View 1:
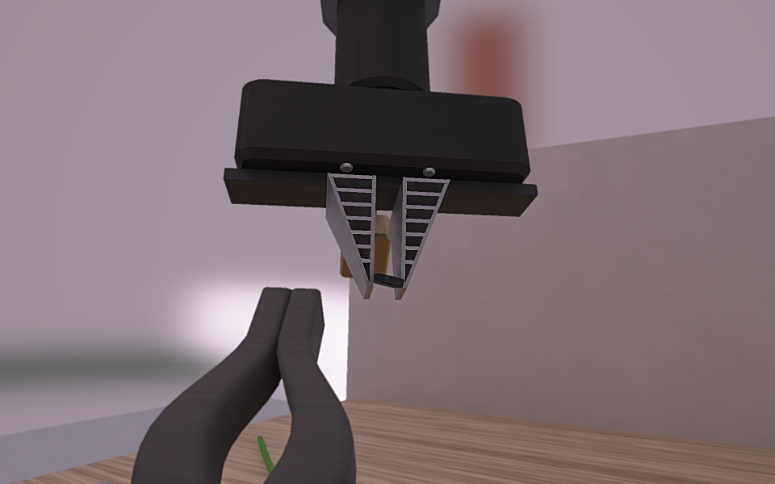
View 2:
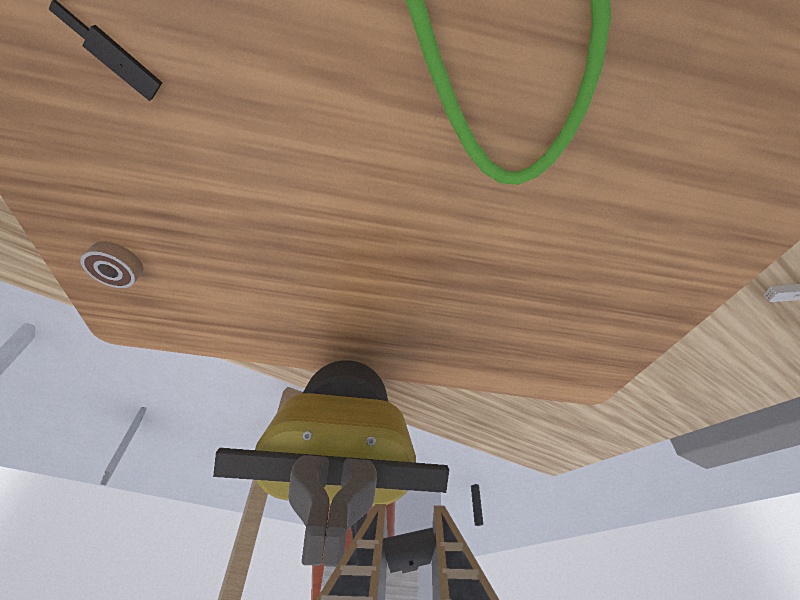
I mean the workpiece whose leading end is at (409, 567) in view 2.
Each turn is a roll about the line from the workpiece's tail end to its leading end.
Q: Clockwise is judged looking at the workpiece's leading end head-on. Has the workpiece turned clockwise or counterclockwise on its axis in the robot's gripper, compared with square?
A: clockwise
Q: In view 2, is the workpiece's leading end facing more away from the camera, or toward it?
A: away
